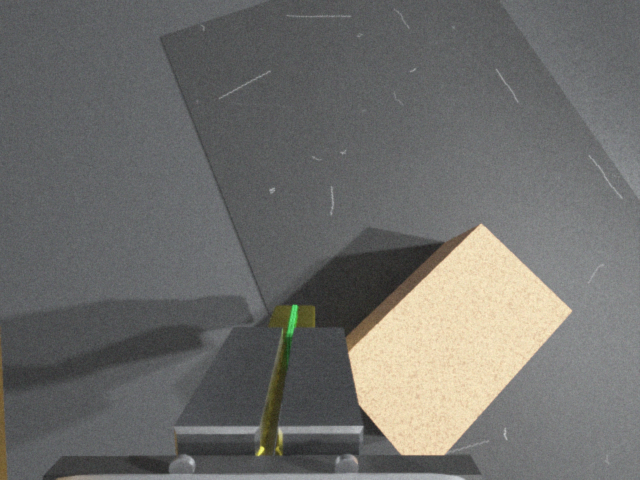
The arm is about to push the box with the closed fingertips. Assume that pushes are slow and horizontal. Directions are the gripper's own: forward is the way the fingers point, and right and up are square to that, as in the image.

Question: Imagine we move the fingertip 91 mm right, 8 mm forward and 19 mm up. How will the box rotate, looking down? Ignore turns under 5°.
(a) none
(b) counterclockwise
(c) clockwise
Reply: c

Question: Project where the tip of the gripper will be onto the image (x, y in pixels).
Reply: [464, 279]
